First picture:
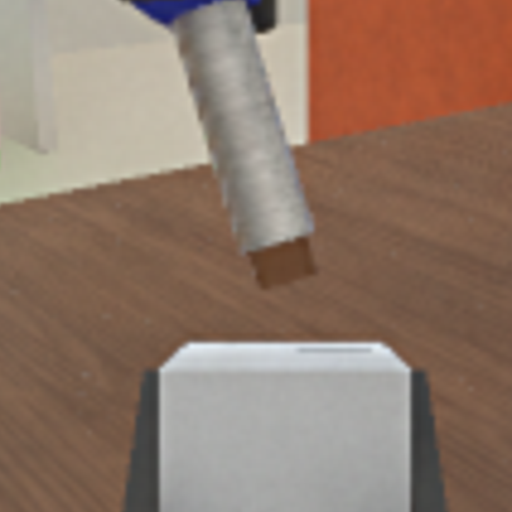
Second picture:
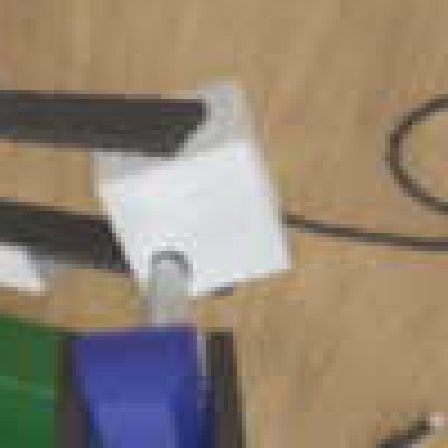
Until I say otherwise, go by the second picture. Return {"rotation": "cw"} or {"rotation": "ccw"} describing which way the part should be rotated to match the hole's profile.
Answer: {"rotation": "ccw"}
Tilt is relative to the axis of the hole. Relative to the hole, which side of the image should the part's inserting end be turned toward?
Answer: Left
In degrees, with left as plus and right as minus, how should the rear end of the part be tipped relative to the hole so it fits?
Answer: -5°
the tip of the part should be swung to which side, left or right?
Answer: left
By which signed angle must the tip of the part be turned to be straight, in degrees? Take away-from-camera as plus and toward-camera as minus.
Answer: -16°
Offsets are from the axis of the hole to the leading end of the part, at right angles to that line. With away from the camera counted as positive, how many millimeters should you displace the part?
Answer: 6.5 mm
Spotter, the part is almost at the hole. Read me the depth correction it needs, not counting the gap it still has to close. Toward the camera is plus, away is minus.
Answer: -6.5 mm
